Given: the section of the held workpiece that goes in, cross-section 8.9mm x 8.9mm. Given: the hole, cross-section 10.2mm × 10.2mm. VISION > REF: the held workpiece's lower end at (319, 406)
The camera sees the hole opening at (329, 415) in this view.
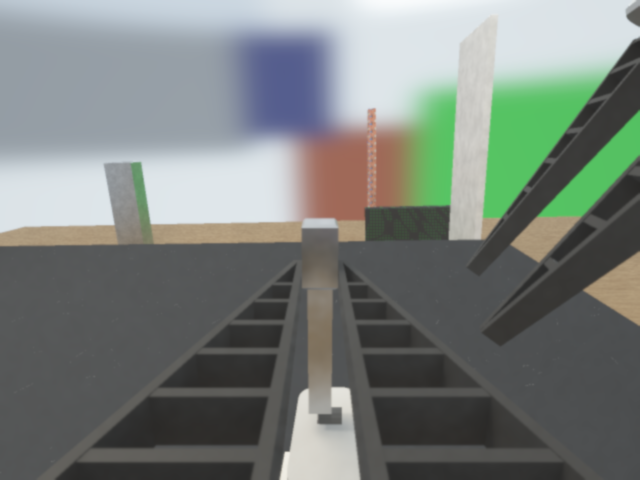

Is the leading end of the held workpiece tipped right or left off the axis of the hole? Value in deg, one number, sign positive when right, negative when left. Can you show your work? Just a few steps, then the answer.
Leading end at (319, 406)
50 mm back along its center line: (319, 290)
If it were straight, that would be at (315, 290)
The difference has a component of 4.7 px right
At about 2.7 px/mm, that's 4.7 / 2.7 = 1.7 mm
Its top leans asin(1.7 / 50) = 2° that way, so its leading end points left
Answer: -2

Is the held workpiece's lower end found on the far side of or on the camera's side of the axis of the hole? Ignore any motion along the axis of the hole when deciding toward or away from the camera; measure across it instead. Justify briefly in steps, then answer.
Leading end at (319, 406), hole at (329, 415)
Gap along the axis ≈ 6.9 mm
Pushed straight in, it lands at (320, 420)
Its miss has a component of 4.9 px towards the camera
Scale that way ≈ 1.75 px/mm
Offset = 4.9 / 1.75 = 2.8 mm
Answer: Camera's side
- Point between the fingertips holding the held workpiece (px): (320, 267)
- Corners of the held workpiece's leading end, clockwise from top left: (309, 398), (330, 398), (331, 414), (308, 414)
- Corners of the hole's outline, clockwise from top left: (318, 406), (342, 406), (342, 424), (316, 424)
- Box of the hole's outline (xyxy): [316, 406, 342, 424]
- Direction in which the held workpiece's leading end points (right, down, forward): [0.00, 0.97, 0.25]
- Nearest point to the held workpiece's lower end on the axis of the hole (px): (329, 401)
